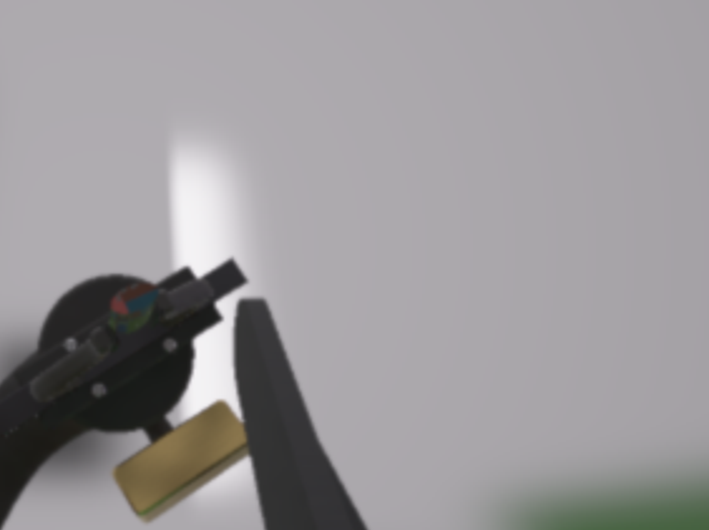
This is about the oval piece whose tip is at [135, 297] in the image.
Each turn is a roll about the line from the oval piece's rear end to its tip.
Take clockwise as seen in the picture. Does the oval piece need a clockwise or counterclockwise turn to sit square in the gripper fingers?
Counterclockwise
